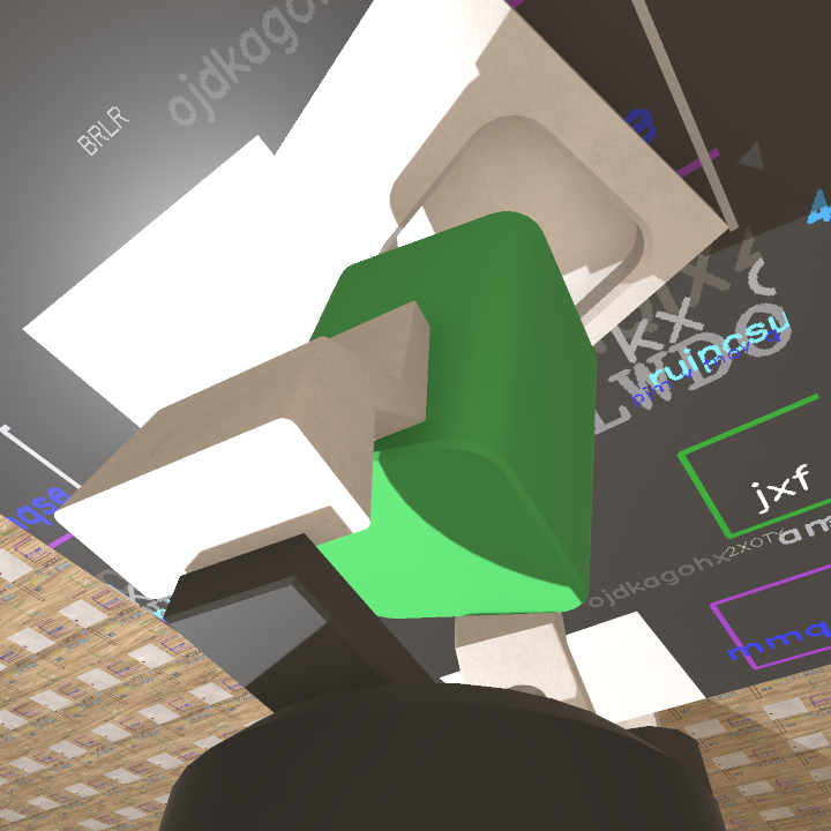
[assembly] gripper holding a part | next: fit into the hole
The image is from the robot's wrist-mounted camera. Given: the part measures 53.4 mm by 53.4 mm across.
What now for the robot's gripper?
Swing the part's tail end 11 degrees right and 9 degrees closer to the camera, pivoting on its leading end. Twist it 24 degrees counterclockwise, as seen from its tail end. Shift the part 13.1 mm right. Then slide it straight in.

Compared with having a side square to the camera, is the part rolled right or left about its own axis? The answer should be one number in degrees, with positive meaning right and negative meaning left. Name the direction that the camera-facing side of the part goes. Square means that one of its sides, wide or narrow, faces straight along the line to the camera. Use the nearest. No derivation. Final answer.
-35
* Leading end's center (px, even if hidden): (468, 324)
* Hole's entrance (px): (511, 262)
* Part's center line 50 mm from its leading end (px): (431, 482)
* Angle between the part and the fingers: 15 degrees
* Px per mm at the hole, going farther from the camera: 3.3
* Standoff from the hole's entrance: 29.2 mm
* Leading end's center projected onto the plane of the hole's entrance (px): (466, 273)
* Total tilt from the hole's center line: 14 degrees
